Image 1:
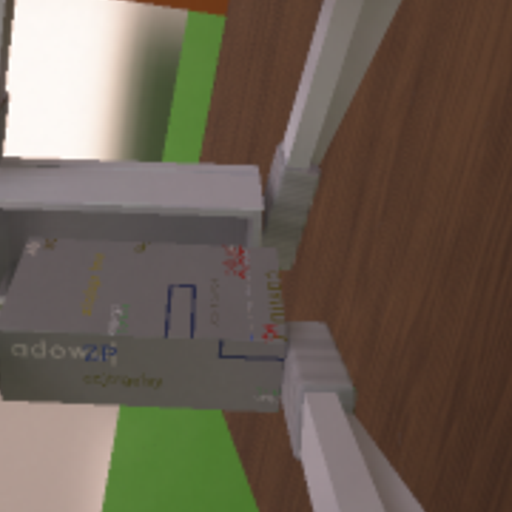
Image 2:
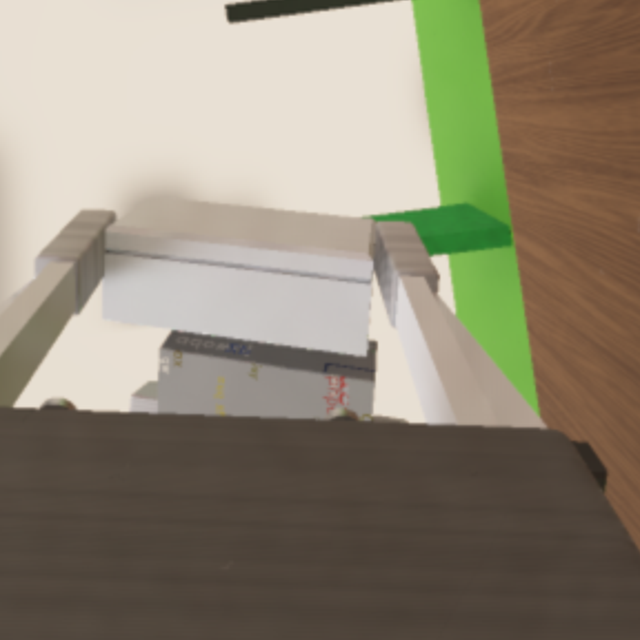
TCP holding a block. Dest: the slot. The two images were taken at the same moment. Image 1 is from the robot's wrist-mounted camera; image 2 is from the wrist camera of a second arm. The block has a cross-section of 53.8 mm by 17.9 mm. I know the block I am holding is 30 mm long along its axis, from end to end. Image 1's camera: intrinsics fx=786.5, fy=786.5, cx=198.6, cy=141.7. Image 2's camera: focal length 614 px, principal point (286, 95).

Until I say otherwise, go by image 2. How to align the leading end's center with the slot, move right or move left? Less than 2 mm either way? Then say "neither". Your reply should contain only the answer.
Left
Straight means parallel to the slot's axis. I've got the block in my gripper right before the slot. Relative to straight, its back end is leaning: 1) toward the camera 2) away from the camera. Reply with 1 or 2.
2
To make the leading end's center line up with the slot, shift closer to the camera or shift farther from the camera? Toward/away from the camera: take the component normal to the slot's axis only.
Farther
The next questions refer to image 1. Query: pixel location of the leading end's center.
(152, 275)
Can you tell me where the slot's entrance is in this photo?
(121, 258)
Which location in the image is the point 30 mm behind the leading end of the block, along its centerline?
(140, 372)
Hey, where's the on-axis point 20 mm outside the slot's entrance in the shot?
(111, 309)
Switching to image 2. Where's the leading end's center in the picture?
(271, 344)
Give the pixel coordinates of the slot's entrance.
(243, 311)
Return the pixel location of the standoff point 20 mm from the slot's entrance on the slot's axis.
(240, 383)
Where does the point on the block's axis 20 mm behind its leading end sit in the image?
(267, 413)
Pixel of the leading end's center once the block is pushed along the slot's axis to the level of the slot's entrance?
(272, 316)
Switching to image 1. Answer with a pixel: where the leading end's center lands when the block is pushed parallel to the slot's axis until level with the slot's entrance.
(154, 257)
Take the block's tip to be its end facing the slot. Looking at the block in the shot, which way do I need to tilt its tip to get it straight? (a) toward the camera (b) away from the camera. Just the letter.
b
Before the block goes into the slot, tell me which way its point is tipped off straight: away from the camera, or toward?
Toward
